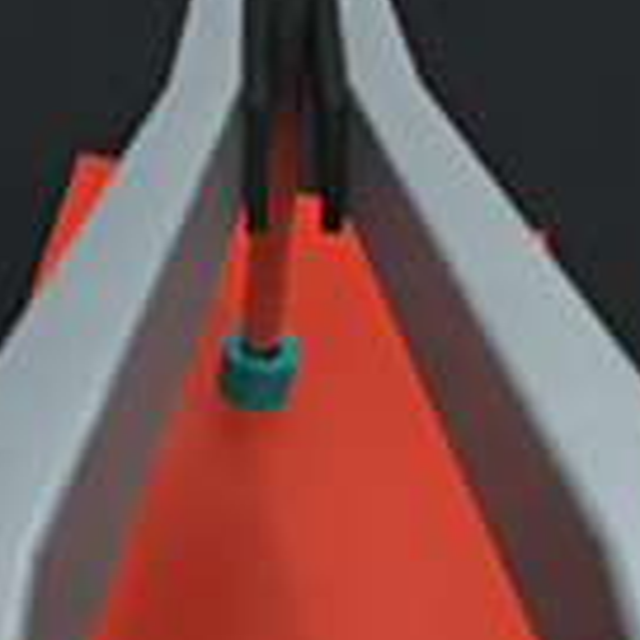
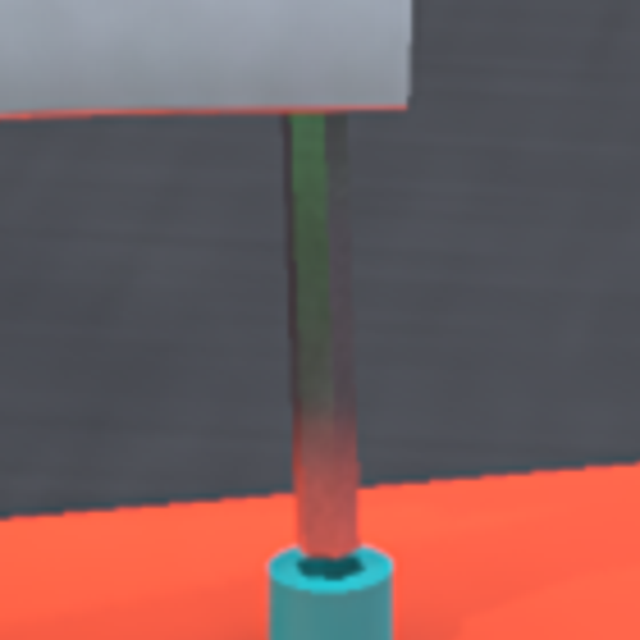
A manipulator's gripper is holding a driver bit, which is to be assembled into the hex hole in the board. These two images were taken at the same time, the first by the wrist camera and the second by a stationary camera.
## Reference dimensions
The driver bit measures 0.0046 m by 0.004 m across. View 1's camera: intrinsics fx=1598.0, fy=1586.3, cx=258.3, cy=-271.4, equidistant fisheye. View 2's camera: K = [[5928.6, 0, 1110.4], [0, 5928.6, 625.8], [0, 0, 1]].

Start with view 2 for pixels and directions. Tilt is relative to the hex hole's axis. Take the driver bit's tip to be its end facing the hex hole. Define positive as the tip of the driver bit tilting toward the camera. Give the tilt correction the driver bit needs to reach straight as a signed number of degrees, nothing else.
-4

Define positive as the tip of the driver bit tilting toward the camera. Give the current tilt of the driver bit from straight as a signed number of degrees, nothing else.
4

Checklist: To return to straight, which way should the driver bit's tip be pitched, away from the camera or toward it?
The tip should be pitched 4° away from the camera.
